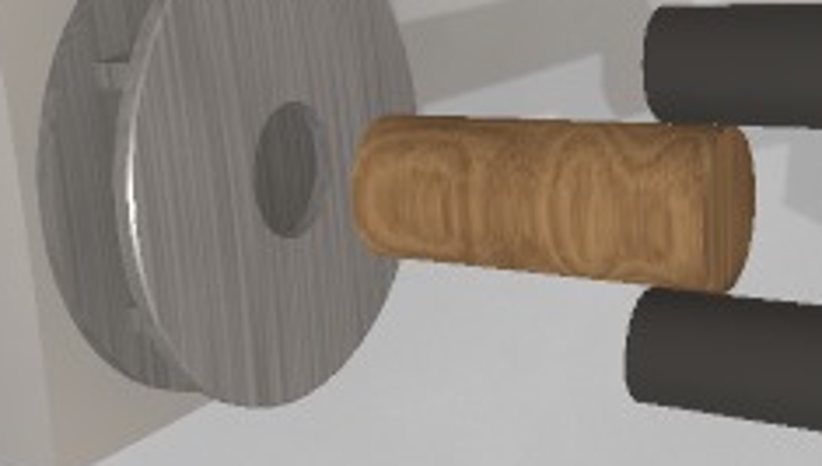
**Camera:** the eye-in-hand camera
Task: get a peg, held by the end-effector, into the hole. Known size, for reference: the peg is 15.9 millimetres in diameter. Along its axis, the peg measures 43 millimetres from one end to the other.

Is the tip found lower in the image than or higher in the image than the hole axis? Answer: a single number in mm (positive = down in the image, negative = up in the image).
1.0

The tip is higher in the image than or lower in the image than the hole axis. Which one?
lower
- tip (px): (389, 185)
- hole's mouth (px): (293, 170)
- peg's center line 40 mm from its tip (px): (702, 207)
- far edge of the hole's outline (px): (331, 172)
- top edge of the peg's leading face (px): (393, 114)
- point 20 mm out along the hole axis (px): (430, 179)

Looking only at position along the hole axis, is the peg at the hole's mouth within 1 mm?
no
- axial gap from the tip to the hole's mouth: 14.2 mm
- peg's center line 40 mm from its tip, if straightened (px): (702, 207)
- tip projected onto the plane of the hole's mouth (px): (293, 178)
